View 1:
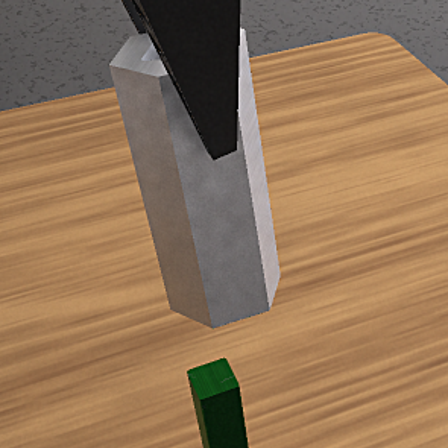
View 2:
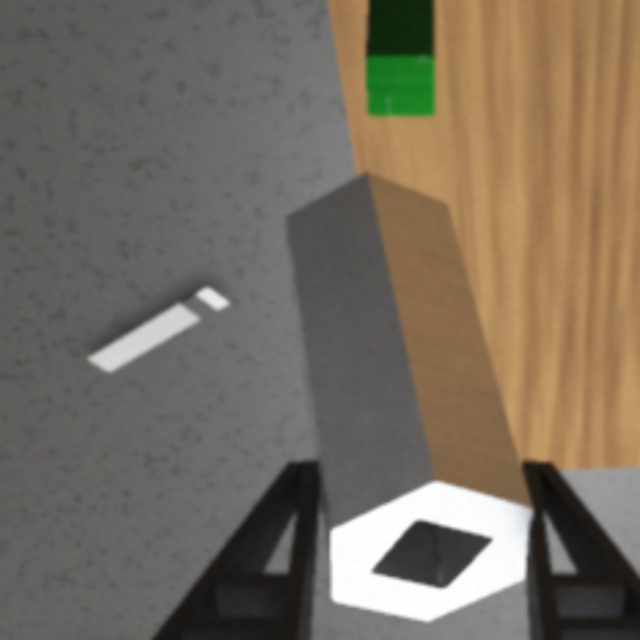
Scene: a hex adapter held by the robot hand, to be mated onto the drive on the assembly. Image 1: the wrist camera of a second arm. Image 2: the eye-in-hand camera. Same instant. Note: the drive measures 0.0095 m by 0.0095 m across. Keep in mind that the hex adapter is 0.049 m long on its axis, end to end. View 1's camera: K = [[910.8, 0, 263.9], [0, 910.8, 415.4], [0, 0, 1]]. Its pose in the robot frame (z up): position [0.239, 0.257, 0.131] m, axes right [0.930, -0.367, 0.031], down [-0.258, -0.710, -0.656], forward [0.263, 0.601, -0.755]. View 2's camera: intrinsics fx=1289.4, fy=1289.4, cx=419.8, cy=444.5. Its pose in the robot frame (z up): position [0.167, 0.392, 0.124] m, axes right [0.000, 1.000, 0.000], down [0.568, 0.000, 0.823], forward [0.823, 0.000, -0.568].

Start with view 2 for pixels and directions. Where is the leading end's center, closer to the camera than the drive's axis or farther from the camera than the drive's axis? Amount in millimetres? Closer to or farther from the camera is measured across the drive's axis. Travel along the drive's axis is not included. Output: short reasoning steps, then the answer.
View 2: leading end at (367, 244), drive at (400, 87)
View 1: leading end at (226, 293), drive at (212, 378)
Let g be the gap along the axis, d the offset away from view 2's camera, and s the offset to the right in view 2
s ≈ -3.8 mm
In view 2 it looks 19.2 mm out along the axis: 0.55 g + 0.84 d + 0.02 s = 19.2
In view 1 it looks 5.6 mm across the axis (right is positive): 0.99 d - 0.16 s = 5.6
Solving: g = 27.3 mm, d = 5.0 mm
Answer: farther, 5.0 mm
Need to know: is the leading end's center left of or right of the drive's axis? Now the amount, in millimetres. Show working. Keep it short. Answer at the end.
Leading end at (367, 244), drive at (400, 87)
Gap along the axis ≈ 27.3 mm
Pushed straight on, it lands at (372, 117)
Its miss has a component of 27.2 px left
Scale that way ≈ 7.24 px/mm
Offset = 27.2 / 7.24 = 3.8 mm
Answer: left, 3.8 mm
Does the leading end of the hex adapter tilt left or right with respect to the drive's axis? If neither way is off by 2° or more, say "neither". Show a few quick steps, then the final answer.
Leading end at (367, 244)
30 mm back along its center line: (403, 419)
If it were straight, that would be at (359, 421)
The difference has a component of 43.3 px right
At about 9.06 px/mm, that's 43.3 / 9.06 = 4.8 mm
Its tail end leans asin(4.8 / 30) = 9° that way, so its leading end points left
Answer: left
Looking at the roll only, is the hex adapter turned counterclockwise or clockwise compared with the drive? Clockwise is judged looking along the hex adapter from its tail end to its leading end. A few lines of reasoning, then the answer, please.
Across its leading end, its midline runs from (290, 216) to (438, 271)
Matched to the drive, that would run from (281, 253) to (451, 236)
So it's rolled about 32° clockwise
Answer: clockwise
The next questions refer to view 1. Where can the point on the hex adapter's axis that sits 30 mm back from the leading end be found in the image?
(198, 154)
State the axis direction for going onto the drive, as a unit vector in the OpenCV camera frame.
[0.08, 0.62, 0.78]
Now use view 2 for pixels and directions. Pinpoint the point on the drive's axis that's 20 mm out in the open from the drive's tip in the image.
(399, 177)
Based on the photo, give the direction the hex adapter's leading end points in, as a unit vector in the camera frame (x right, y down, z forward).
[-0.16, -0.74, 0.65]
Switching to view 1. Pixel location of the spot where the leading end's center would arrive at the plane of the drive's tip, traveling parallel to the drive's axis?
(239, 383)
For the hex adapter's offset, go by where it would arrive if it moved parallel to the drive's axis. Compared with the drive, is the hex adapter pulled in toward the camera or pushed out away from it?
Pulled in
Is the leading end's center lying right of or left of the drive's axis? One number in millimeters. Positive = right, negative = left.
5.7
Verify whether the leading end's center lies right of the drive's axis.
yes
